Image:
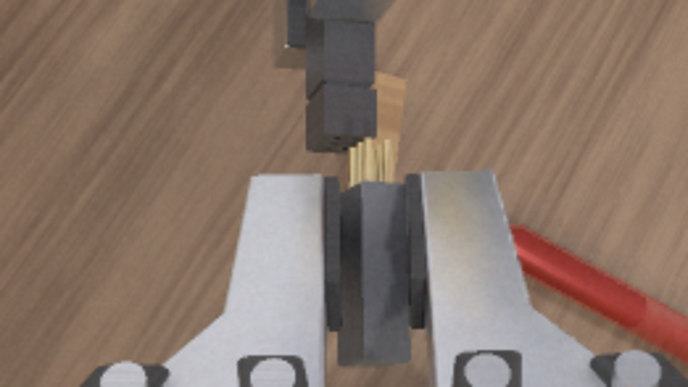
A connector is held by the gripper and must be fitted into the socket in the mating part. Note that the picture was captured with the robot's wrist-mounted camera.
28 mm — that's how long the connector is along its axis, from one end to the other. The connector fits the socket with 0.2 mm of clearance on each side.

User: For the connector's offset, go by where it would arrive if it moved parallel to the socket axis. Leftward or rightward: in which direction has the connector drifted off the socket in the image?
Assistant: Rightward
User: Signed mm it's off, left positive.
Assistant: -3.9 mm
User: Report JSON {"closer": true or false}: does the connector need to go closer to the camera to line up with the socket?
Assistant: {"closer": false}
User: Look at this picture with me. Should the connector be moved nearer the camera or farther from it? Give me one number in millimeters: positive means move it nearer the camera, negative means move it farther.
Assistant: -10.5 mm
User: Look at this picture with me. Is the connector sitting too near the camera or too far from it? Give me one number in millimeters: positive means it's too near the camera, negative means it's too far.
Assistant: +10.5 mm
